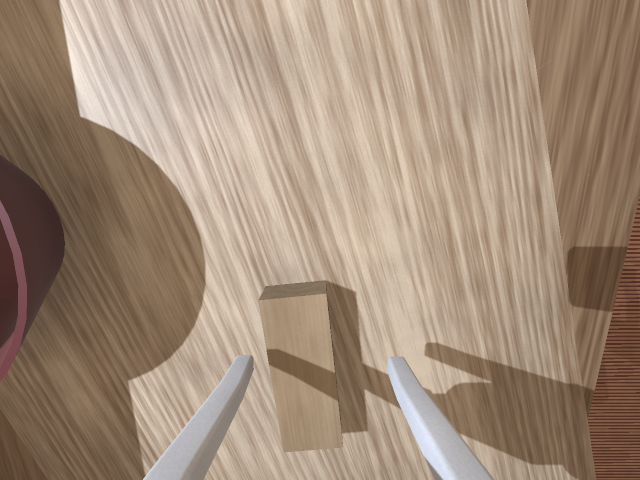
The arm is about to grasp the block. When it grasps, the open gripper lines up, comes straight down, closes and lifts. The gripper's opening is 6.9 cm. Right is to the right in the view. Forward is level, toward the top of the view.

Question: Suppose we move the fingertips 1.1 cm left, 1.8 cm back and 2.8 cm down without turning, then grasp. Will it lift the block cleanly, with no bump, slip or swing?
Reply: Yes.

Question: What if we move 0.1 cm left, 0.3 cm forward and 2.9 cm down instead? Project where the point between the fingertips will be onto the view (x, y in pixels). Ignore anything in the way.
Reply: [318, 329]
